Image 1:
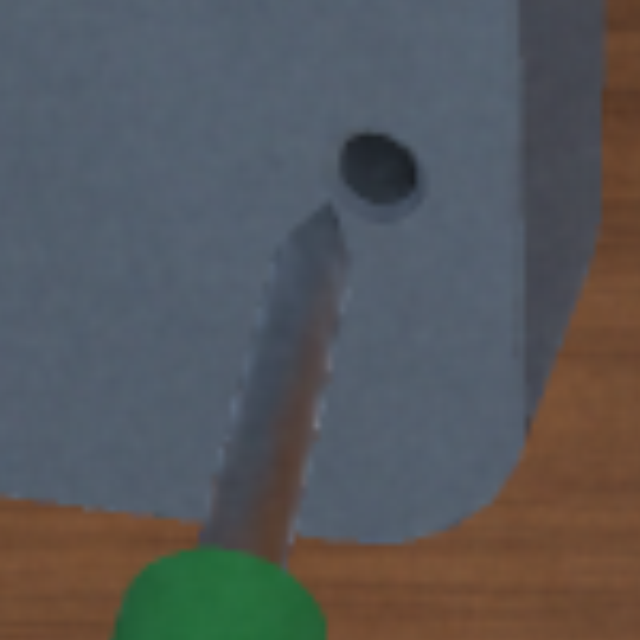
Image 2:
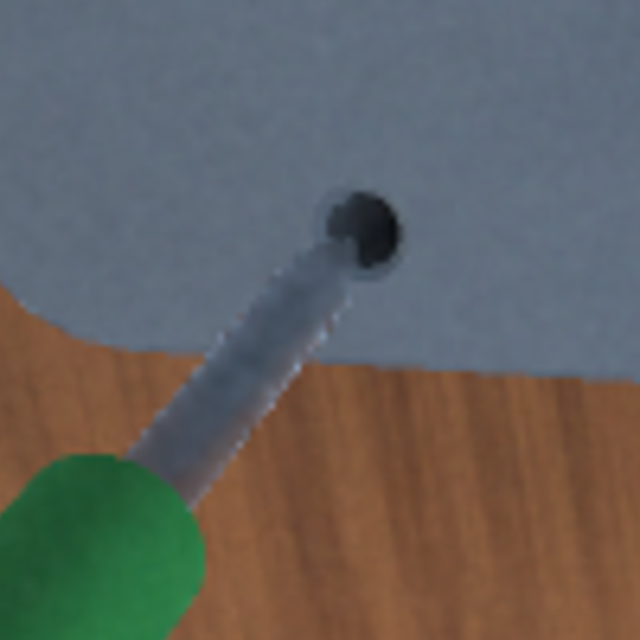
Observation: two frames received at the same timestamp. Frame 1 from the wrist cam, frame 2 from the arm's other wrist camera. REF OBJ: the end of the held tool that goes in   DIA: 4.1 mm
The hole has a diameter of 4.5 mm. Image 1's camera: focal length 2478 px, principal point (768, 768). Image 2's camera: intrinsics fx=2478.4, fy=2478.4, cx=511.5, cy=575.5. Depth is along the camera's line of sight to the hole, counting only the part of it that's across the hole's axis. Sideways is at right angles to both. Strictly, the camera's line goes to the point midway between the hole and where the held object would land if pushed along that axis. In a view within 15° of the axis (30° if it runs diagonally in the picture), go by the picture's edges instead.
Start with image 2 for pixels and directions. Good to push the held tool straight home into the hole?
Not yet. Swing the held tool's tail end 8° toward the top of the picture, pivoting on its tip. Shift the held tool 1.3 mm to the left and 1.0 mm toward the bottom of the picture. Then guide it straight in.
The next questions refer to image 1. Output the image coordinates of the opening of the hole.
(374, 175)
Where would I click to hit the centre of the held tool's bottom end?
(327, 205)
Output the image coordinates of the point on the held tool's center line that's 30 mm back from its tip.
(242, 556)
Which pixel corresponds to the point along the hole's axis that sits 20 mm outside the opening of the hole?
(270, 378)
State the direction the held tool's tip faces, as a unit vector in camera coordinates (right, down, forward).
[0.00, -0.69, 0.72]
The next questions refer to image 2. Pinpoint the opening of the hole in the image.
(359, 233)
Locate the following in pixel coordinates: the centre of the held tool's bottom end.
(350, 242)
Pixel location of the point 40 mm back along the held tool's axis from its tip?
(66, 598)
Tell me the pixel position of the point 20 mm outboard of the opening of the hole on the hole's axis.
(238, 326)
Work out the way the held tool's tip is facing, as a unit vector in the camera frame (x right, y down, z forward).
[0.25, -0.49, 0.83]
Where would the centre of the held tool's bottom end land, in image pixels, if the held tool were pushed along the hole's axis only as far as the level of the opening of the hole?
(380, 218)
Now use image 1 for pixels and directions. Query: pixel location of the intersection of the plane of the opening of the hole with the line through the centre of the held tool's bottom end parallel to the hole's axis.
(356, 152)
